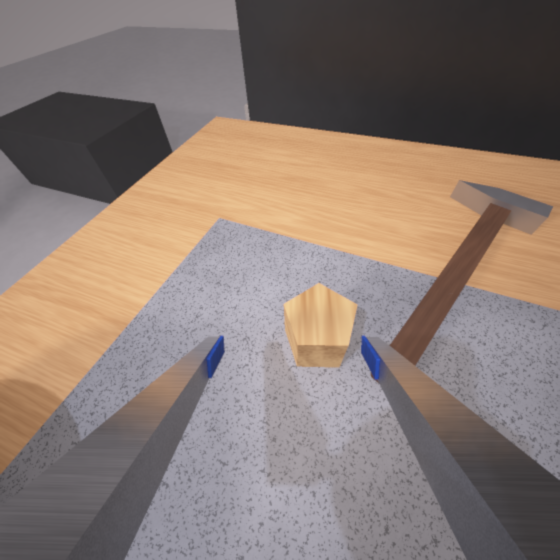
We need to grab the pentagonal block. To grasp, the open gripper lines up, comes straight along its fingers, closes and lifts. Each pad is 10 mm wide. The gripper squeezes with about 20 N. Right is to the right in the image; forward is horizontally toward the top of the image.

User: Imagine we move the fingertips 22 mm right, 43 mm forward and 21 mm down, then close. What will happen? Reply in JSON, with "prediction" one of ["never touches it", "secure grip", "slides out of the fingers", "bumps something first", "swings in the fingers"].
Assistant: {"prediction": "slides out of the fingers"}

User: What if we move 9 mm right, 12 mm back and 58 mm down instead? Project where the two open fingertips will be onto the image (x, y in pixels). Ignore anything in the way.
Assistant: (252, 394) and (360, 395)

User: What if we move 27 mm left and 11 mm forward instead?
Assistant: (180, 326) and (308, 325)

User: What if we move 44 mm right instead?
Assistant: (304, 342) and (444, 342)

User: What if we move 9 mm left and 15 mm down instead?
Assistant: (214, 354) and (340, 354)
